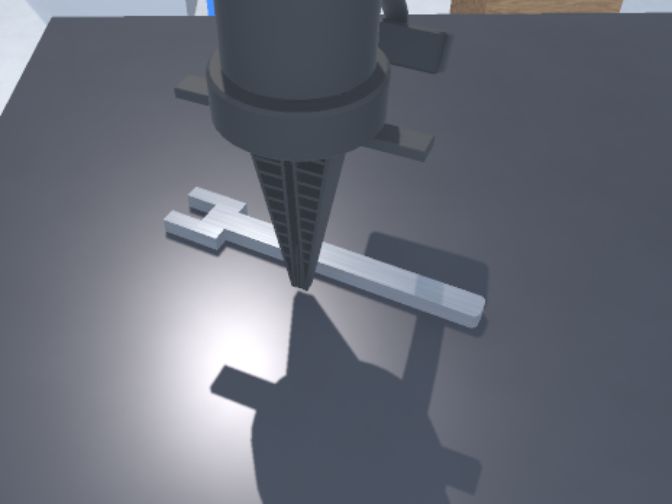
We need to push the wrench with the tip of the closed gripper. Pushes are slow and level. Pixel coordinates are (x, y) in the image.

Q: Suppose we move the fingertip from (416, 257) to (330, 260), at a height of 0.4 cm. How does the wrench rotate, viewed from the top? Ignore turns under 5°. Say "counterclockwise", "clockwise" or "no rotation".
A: clockwise
